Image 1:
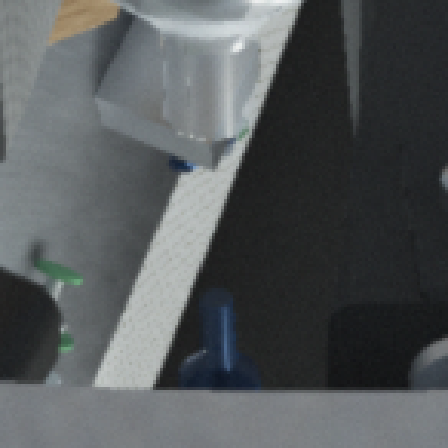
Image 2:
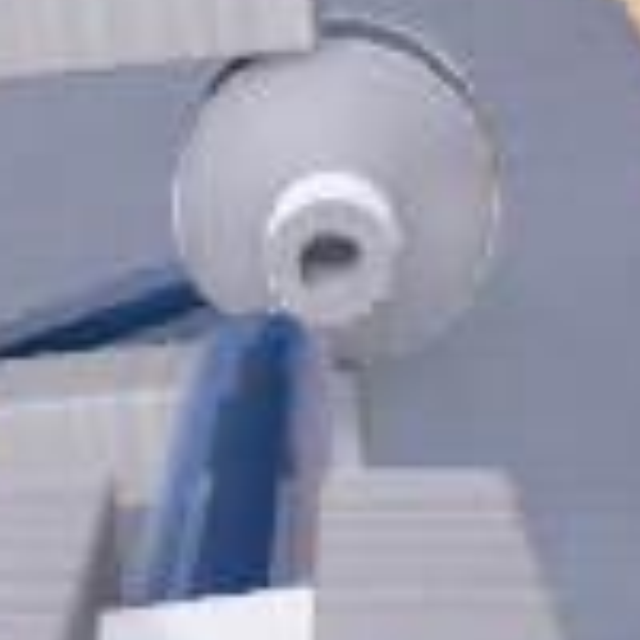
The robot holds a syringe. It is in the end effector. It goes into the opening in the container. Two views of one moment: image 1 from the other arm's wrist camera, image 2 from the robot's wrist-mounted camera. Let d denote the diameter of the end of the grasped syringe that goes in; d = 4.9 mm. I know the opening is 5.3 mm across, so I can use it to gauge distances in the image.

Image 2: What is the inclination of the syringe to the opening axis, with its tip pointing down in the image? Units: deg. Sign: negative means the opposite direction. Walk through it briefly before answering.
Tip at [268, 336]
50 mm back along its center line: [235, 550]
If it were straight, that would be at [235, 550]
The difference has a component of 0.0 px up in the image
At about 16.21 px/mm, that's 0.0 / 16.21 = 0.0 mm
Its rear end leans asin(0.0 / 50) = 0° that way
Final answer: 0
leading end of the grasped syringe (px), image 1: [217, 297]
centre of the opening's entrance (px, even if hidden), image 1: [210, 117]
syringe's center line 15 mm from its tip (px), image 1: [219, 382]
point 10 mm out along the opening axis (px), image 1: [211, 184]
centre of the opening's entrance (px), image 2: [330, 263]
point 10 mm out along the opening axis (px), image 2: [328, 291]
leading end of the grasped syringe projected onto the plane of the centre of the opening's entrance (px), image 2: [279, 262]
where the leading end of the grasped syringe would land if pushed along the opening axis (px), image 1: [213, 136]
